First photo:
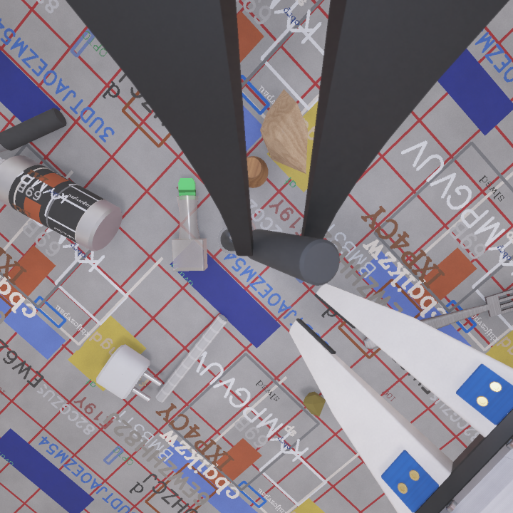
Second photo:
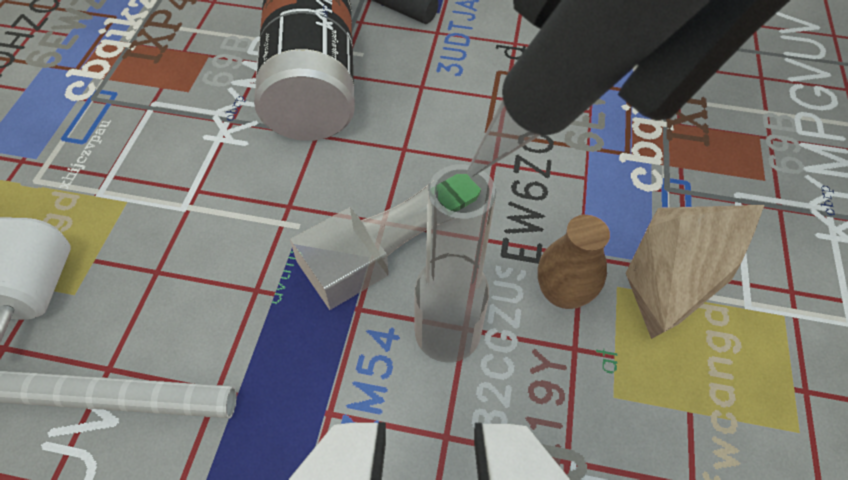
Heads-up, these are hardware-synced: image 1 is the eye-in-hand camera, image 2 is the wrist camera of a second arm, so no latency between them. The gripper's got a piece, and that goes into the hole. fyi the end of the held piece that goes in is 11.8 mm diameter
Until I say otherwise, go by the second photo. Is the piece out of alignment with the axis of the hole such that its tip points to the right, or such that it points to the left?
Left
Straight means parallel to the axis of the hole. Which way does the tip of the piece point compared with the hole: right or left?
Left
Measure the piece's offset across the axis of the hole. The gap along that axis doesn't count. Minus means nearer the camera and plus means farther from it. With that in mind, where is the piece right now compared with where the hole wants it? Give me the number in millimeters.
+1.0 mm
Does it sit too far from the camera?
Yes.
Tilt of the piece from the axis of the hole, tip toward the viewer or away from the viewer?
Away
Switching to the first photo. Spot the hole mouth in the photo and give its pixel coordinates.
(231, 239)
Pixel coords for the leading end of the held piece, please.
(231, 237)
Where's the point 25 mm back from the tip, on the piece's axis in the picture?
(245, 241)
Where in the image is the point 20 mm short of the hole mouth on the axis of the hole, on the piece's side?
(227, 242)
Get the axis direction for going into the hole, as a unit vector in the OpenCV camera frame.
[0.03, -0.15, 0.99]
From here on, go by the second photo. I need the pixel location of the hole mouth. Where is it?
(462, 190)
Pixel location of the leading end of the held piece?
(471, 172)
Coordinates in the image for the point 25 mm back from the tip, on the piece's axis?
(506, 134)
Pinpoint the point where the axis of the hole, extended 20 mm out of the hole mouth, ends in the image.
(467, 137)
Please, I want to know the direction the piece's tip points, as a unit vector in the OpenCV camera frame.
[-0.22, 0.22, 0.95]
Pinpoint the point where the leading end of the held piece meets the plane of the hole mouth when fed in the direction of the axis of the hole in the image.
(469, 188)
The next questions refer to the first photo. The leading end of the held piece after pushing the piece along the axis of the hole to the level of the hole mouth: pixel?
(232, 236)
